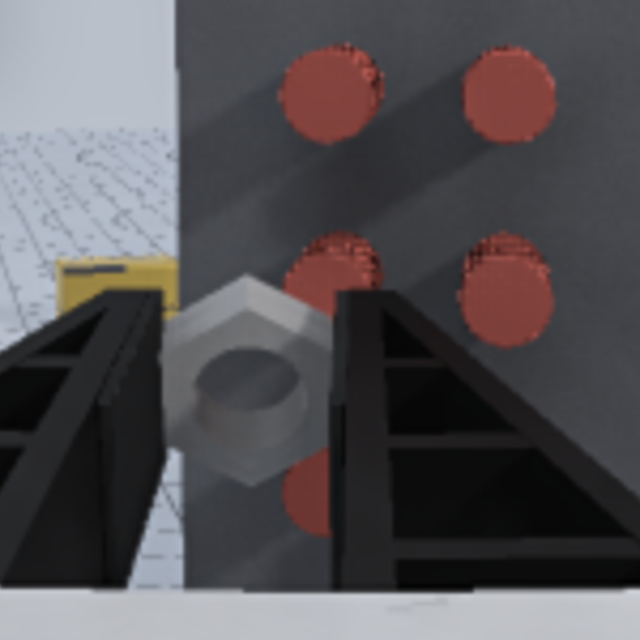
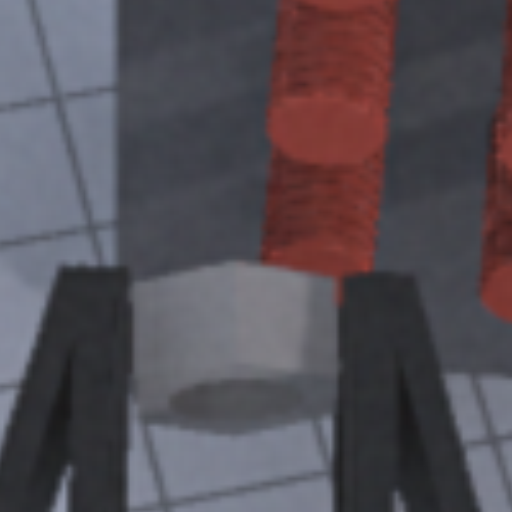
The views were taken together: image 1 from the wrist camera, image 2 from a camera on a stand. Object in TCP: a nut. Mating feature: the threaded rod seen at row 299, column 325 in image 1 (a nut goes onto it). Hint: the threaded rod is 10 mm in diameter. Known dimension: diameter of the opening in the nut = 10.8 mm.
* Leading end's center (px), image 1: (248, 361)
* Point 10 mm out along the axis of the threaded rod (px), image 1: (316, 316)
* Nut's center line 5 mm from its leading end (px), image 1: (249, 383)
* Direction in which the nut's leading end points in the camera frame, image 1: [-0.06, -0.36, 0.93]
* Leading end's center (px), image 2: (232, 299)
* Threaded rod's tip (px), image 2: (325, 133)
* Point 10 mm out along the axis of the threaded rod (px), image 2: (315, 235)
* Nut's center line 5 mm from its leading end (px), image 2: (234, 358)
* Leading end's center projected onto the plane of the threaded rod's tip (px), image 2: (248, 153)
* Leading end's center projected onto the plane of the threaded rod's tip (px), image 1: (267, 334)
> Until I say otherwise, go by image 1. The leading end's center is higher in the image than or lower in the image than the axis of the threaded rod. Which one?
Lower
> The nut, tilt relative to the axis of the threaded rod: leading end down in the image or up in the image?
Up
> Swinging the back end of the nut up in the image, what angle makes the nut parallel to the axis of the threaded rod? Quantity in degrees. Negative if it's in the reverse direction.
+13
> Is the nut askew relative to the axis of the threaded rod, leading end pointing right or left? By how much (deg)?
8° left
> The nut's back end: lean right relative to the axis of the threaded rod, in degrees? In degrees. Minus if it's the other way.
+8
